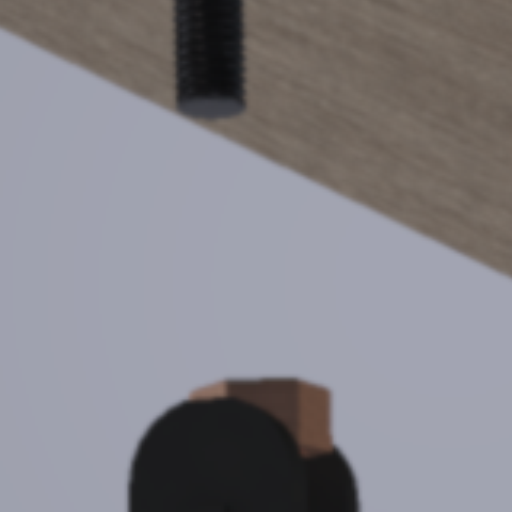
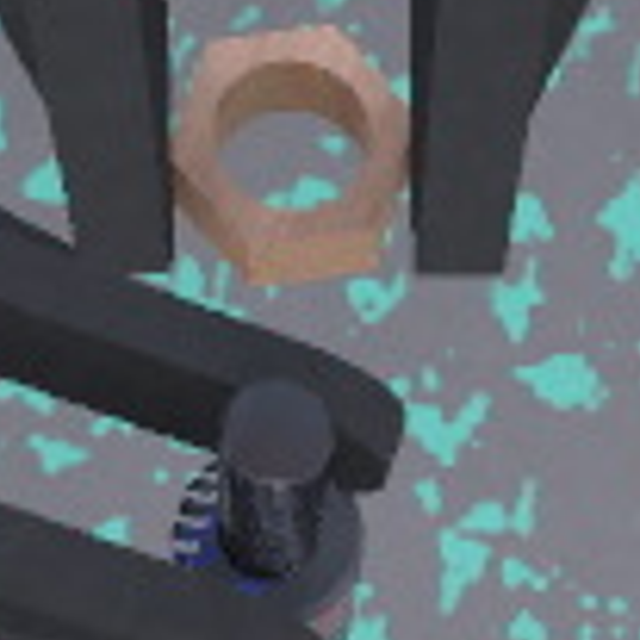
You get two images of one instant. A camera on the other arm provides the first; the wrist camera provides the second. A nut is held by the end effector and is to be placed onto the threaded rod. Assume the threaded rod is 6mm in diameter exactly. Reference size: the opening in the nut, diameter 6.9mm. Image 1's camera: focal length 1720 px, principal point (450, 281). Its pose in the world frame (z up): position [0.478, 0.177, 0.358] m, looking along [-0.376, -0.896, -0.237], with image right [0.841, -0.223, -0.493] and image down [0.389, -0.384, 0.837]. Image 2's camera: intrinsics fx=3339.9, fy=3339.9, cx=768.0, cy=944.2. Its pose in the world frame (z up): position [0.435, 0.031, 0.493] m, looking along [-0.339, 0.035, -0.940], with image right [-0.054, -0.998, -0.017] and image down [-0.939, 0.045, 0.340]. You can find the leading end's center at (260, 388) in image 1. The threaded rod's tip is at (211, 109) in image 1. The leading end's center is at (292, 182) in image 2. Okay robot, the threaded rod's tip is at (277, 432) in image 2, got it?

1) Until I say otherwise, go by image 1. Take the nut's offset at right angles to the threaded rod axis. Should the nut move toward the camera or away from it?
away
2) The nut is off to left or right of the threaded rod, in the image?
Right
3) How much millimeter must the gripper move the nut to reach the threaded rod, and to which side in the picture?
3 mm to the left
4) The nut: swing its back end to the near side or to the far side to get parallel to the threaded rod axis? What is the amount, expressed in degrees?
Far side, 2°
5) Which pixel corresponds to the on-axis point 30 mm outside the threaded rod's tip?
(219, 476)
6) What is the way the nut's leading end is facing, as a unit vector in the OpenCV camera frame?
[-0.04, -0.97, 0.23]
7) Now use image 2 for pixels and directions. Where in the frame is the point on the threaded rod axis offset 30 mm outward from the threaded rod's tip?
(297, 197)
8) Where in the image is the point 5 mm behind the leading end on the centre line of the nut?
(291, 135)
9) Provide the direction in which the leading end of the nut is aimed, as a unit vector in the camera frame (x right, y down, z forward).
[-0.13, 0.19, 0.97]
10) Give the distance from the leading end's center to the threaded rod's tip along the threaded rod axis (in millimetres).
23 mm
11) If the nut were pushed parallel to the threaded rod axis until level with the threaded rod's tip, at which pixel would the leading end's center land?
(277, 366)
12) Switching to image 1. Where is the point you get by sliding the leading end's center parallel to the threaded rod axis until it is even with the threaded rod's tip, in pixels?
(253, 105)
